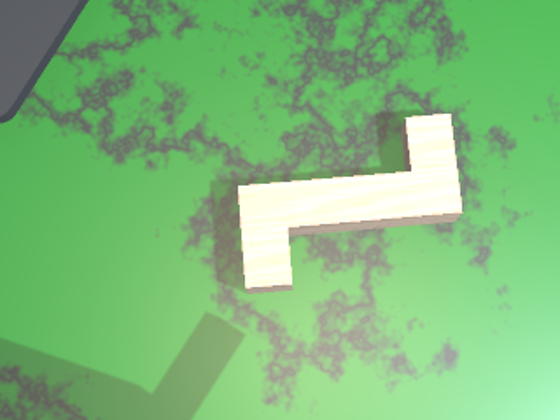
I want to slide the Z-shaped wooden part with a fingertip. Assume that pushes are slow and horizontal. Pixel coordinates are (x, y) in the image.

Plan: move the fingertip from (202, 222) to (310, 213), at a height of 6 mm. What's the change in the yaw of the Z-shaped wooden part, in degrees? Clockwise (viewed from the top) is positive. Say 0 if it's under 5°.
0
